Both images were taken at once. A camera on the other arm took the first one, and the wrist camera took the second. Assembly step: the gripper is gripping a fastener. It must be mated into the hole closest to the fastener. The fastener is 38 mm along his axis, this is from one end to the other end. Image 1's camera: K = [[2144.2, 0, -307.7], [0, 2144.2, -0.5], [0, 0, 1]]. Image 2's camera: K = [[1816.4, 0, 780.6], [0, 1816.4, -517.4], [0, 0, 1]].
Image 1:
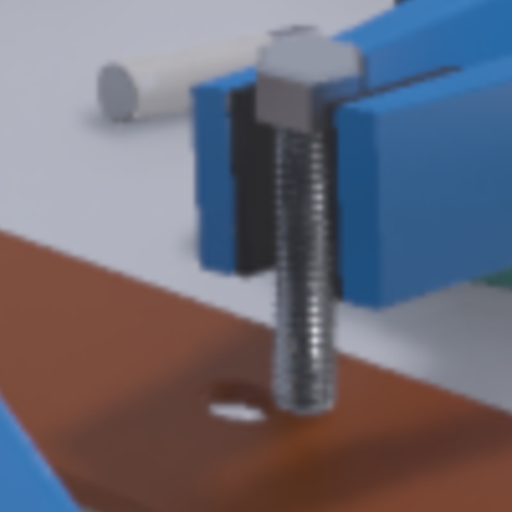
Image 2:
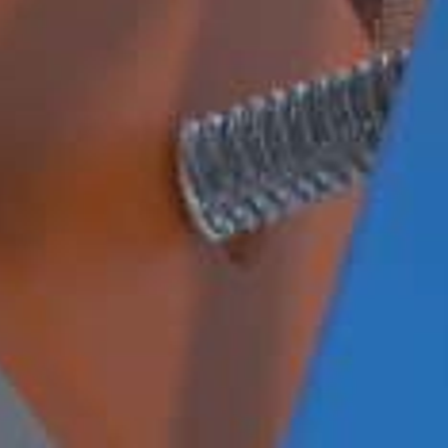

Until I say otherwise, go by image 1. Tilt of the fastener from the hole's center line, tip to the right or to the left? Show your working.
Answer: Tip at (304, 399)
30 mm back along its center line: (308, 129)
If it were straight, that would be at (334, 118)
The difference has a component of 25.5 px to the left
At about 10.94 px/mm, that's 25.5 / 10.94 = 2.3 mm
Its rear end leans asin(2.3 / 30) = 4° that way, so its tip points to the right
Answer: Right
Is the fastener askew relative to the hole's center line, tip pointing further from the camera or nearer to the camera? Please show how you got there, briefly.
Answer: If it were straight, the fastener would be seen about 63° from end-on
It's seen about 57° from end-on
Its rear end leans 63 - 57 = 6° nearer to the camera, so its tip points further from the camera
Answer: Further
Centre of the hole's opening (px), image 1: (238, 399)
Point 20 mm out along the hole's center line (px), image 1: (256, 215)
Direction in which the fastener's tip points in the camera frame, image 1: [0.09, 0.92, 0.37]
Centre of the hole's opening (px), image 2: (236, 187)
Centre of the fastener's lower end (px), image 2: (196, 182)
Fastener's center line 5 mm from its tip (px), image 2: (296, 146)
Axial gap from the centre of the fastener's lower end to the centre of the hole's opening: 0.5 mm
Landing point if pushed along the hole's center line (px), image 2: (186, 185)
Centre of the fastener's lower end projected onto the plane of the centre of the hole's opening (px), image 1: (304, 404)
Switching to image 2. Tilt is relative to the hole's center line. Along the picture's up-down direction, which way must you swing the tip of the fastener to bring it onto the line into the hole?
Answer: Upward
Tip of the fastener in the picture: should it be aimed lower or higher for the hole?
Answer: higher
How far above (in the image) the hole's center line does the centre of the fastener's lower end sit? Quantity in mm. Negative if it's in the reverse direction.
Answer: 0.7
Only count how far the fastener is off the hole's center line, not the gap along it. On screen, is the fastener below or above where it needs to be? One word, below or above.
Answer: above
